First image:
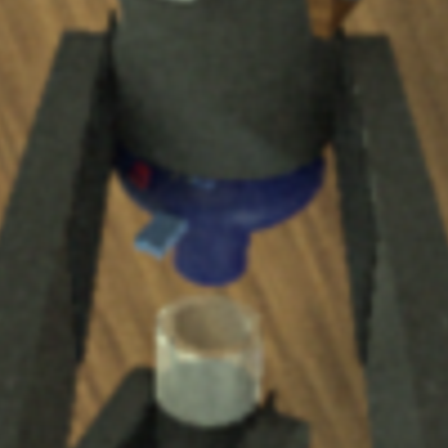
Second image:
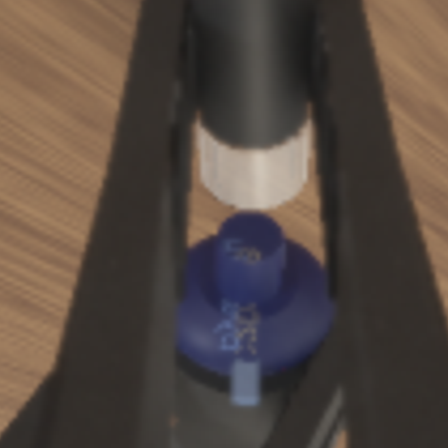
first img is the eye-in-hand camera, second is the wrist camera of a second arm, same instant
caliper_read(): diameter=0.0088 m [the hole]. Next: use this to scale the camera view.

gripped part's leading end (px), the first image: (209, 264)
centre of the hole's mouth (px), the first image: (210, 325)
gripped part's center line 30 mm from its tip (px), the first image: (229, 23)
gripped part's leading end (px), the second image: (250, 235)
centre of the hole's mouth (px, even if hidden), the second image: (254, 170)
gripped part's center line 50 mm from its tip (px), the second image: (241, 429)
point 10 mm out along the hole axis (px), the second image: (255, 223)
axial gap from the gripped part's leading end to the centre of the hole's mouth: 10.2 mm
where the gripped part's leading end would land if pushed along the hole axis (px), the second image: (249, 181)
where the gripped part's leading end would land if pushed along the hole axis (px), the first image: (207, 334)
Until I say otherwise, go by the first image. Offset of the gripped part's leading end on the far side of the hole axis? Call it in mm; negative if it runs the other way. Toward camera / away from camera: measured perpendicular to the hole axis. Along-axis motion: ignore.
-1.7
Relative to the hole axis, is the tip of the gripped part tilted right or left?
left
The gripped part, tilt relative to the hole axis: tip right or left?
left
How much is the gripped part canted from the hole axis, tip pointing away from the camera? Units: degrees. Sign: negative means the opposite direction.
0
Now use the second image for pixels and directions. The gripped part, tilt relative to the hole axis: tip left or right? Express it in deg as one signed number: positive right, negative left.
2
